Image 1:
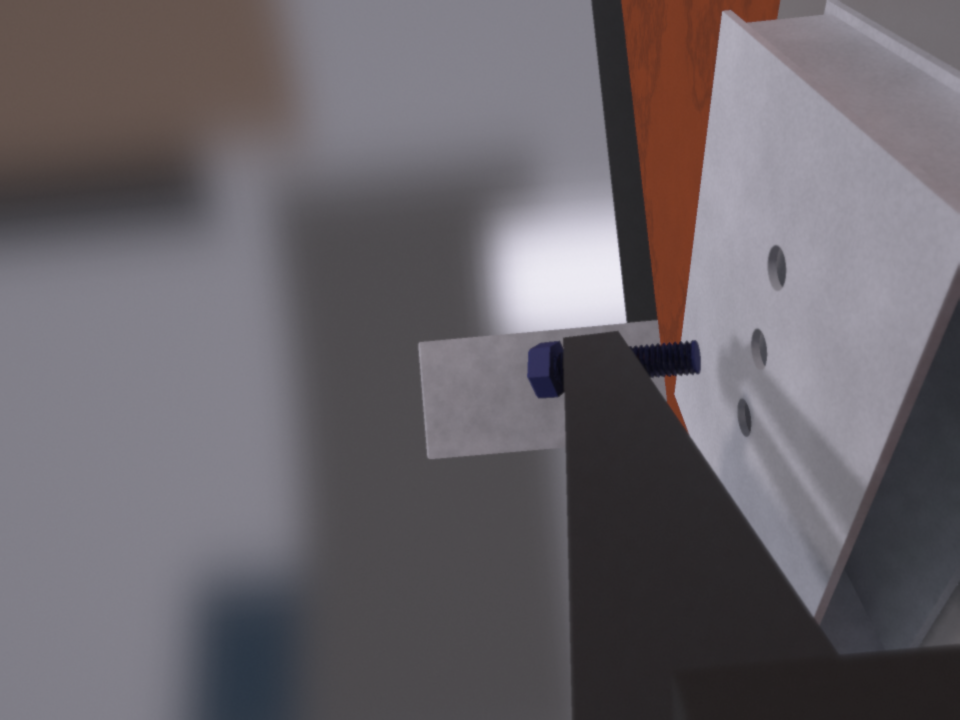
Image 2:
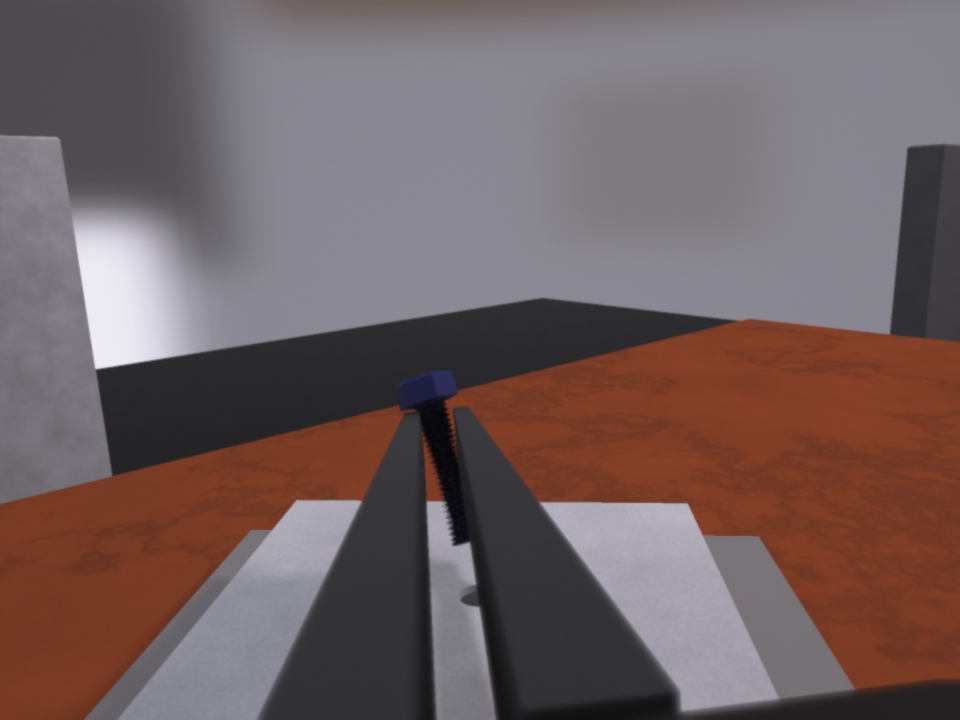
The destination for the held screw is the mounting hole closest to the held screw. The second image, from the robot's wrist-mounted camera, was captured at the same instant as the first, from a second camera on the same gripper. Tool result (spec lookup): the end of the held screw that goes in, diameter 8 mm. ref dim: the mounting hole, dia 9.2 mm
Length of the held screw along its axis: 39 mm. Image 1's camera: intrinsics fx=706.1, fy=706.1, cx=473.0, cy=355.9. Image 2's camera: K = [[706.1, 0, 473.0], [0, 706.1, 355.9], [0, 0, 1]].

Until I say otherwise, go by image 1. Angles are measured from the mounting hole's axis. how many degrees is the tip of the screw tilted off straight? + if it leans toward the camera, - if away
+26°
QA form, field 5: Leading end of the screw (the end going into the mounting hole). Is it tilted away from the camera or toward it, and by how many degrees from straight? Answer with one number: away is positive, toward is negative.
-26°
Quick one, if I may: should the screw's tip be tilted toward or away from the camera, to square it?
Away
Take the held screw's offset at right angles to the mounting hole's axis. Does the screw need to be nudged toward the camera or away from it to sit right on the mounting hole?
Toward it
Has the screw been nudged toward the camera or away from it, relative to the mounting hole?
Away from it
